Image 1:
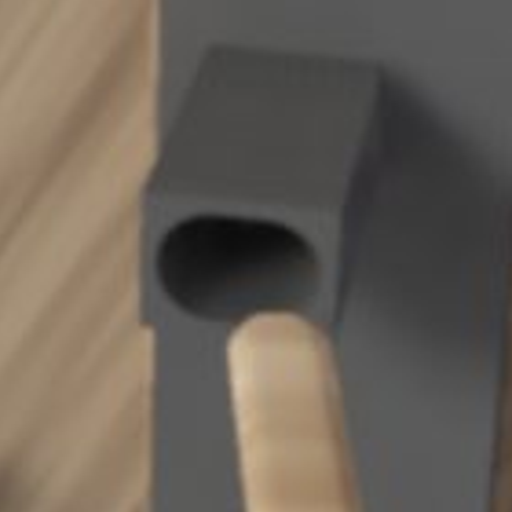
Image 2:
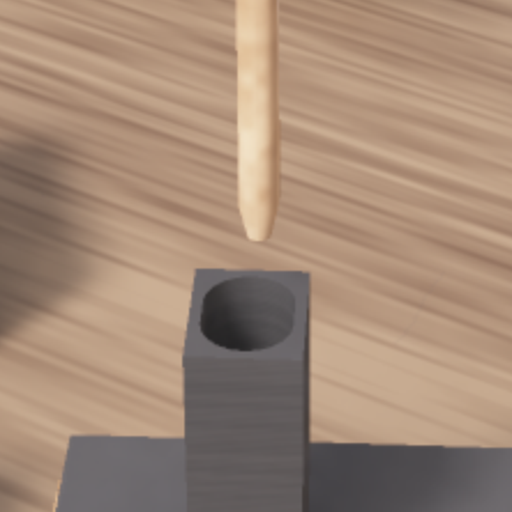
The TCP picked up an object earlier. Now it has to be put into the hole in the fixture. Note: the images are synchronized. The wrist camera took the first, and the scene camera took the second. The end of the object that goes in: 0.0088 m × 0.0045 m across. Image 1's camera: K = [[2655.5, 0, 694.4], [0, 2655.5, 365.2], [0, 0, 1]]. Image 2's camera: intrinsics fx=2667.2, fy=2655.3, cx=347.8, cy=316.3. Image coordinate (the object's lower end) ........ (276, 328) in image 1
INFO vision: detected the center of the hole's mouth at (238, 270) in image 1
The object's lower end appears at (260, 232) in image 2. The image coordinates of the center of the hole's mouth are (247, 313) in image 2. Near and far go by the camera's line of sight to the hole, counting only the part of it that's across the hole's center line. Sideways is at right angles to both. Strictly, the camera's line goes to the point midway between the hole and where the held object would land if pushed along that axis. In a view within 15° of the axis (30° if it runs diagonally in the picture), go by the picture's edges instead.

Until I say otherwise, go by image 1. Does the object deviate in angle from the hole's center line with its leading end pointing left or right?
left

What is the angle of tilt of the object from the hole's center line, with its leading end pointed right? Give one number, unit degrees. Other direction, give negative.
-11
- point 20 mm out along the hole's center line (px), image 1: (202, 372)
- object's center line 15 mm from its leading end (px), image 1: (288, 408)
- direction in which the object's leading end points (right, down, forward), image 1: [-0.21, -0.46, 0.86]
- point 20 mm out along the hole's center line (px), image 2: (246, 170)
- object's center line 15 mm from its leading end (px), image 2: (258, 112)
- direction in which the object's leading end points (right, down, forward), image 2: [0.00, 0.92, 0.39]
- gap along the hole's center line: 8.4 mm
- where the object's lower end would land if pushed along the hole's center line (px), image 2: (260, 290)
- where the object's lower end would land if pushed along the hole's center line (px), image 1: (289, 287)
